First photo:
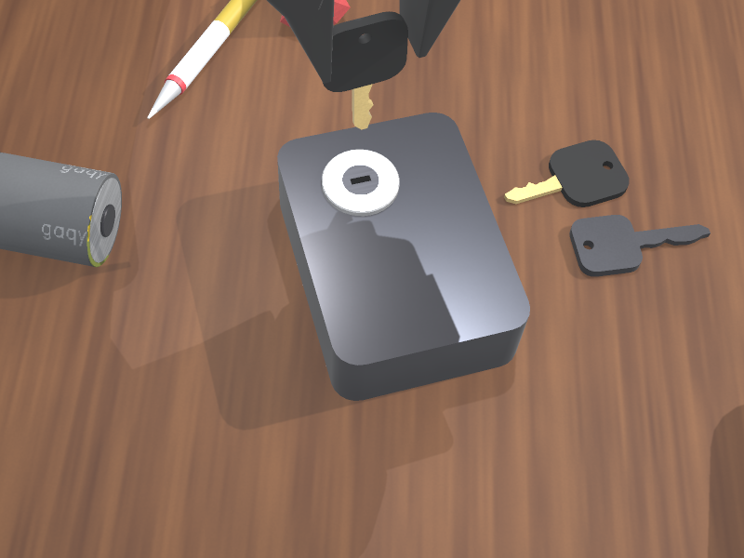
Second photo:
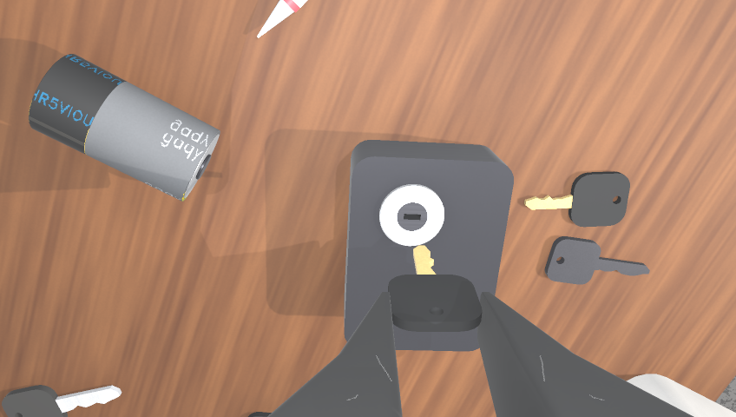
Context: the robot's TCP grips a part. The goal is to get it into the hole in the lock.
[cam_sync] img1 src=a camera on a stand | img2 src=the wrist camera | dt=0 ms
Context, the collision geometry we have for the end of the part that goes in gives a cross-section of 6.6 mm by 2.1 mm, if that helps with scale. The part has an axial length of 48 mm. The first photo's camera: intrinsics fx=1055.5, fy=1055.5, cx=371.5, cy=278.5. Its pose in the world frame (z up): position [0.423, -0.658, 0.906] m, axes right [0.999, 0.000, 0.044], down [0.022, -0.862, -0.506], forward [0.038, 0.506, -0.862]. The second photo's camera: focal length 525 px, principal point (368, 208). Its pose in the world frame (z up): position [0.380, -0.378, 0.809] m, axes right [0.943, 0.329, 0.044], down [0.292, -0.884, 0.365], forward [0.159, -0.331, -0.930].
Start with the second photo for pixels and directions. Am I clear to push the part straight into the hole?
Not yet. Swing the part's back end 2.7° right, pivoting on its tip. Turn it 3.4° clockwise, as seen from its back end. Then slide it straight in.
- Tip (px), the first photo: (363, 126)
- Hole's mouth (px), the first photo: (360, 179)
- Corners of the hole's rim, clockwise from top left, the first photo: (349, 179), (369, 175), (371, 180), (351, 184)
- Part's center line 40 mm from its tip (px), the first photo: (363, 41)
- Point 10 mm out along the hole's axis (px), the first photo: (361, 162)
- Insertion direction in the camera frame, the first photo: [-0.04, 0.51, 0.86]
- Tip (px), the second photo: (421, 247)
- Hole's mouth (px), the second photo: (412, 216)
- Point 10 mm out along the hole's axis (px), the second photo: (415, 226)
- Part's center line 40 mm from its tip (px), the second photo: (435, 310)
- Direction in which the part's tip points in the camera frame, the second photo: [0.00, -0.38, 0.93]
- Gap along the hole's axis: 29.1 mm
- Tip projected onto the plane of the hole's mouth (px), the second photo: (411, 216)
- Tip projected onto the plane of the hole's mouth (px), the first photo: (360, 180)
